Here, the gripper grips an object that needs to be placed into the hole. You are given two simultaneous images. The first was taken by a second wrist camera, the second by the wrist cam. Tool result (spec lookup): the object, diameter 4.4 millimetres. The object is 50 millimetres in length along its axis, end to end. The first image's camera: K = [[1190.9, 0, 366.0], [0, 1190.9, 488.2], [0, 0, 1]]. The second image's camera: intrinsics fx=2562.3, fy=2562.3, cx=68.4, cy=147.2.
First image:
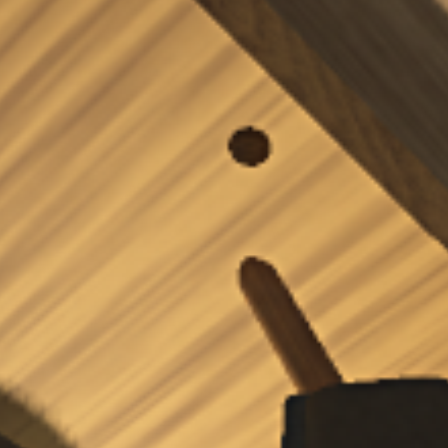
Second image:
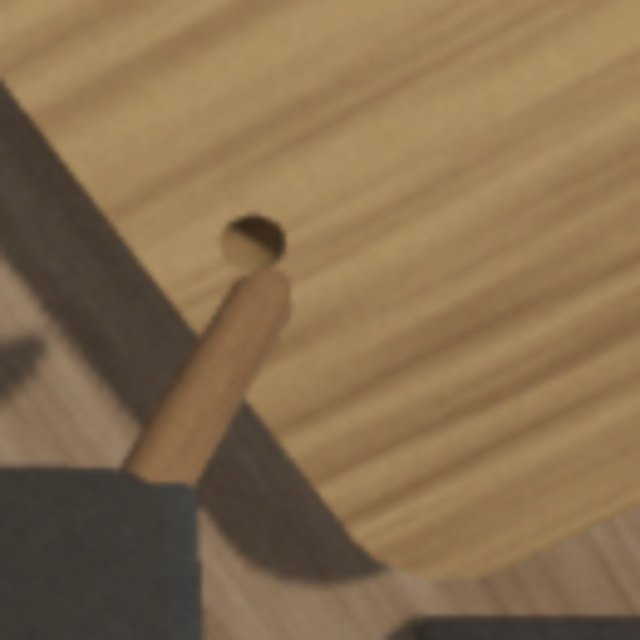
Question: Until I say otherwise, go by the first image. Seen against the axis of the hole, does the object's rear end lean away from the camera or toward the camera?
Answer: toward

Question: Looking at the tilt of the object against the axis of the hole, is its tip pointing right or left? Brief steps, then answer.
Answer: Tip at [250, 266]
20 mm back along its center line: [310, 369]
If it were straight, that would be at [239, 385]
The difference has a component of 68.6 px right
At about 10.33 px/mm, that's 68.6 / 10.33 = 6.6 mm
Its rear end leans asin(6.6 / 20) = 19° that way, so its tip points left
=> left

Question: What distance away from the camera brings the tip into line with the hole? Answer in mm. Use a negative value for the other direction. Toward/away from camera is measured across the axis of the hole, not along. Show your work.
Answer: The first image: tip at [250, 266], hole at [249, 146]
The second image: tip at [272, 282], hole at [252, 243]
Let g be the gap along the axis, d the offset away from the first image's camera, and s the offset to the right in the first image
s ≈ 1.2 mm
In the first image it looks 12.4 mm out along the axis: 0.49 g + 0.87 d - 0.01 s = 12.4
In the second image it looks 2.7 mm out along the axis: 0.54 g - 0.78 d - 0.32 s = 2.7
Solving: g = 14.5 mm, d = 6.1 mm
=> -6.1
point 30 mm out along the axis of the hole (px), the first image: [234, 305]
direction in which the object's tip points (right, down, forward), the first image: [-0.36, -0.63, 0.69]
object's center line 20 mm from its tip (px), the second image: [171, 451]
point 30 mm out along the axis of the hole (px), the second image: [270, 499]
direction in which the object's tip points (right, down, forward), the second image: [0.37, -0.47, 0.80]
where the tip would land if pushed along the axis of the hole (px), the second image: [263, 170]
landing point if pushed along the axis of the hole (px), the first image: [256, 194]
